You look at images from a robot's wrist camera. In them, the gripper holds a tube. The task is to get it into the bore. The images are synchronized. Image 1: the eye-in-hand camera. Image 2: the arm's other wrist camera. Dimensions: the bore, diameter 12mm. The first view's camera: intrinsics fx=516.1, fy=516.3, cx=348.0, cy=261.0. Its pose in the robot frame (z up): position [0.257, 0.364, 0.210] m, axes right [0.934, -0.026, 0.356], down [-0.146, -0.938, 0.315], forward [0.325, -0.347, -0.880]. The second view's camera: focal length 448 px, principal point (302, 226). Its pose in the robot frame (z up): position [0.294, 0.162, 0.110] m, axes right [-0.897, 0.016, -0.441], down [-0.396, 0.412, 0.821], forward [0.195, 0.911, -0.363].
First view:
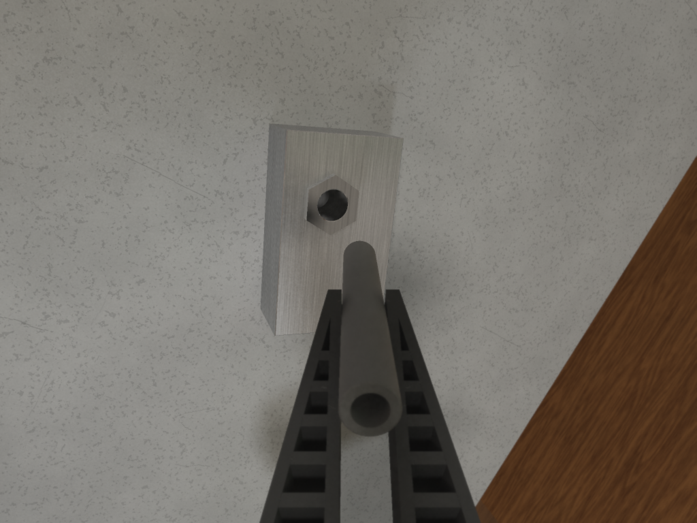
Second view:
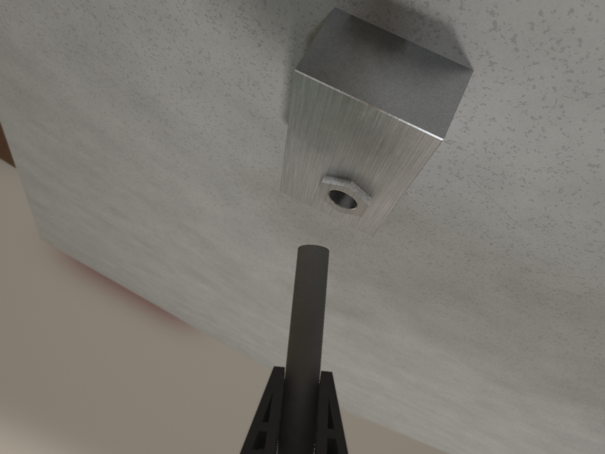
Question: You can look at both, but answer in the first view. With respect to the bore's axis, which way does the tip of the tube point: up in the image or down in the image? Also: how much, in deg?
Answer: down, 2°
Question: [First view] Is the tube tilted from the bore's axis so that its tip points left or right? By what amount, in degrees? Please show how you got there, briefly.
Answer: Tip at (359, 256)
50 mm back along its center line: (363, 316)
If it were straight, that would be at (434, 318)
The difference has a component of 66.3 px left
At about 3.73 px/mm, that's 66.3 / 3.73 = 17.8 mm
Its rear end leans asin(17.8 / 50) = 21° that way, so its tip points right
So: right, 21°
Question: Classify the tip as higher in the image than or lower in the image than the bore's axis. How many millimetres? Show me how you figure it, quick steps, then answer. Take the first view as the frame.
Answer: Tip at (359, 256), bore at (333, 205)
Gap along the axis ≈ 27.6 mm
Pushed straight in, it lands at (332, 234)
Its miss has a component of 28.6 px down in the image
Scale that way ≈ 2.57 px/mm
Offset = 28.6 / 2.57 = 11.1 mm
So: lower, 11.1 mm
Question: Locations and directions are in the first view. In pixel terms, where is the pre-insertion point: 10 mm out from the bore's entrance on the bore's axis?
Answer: (342, 211)
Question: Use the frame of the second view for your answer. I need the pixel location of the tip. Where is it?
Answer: (313, 250)
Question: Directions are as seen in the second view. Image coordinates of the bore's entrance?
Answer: (342, 200)
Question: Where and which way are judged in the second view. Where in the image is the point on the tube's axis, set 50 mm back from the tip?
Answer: (299, 406)
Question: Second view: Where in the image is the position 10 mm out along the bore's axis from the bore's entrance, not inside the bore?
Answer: (331, 221)
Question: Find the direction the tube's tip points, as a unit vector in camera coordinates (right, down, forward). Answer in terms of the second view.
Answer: [0.09, -0.93, 0.36]
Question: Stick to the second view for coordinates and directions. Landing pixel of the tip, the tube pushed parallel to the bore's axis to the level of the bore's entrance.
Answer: (346, 186)
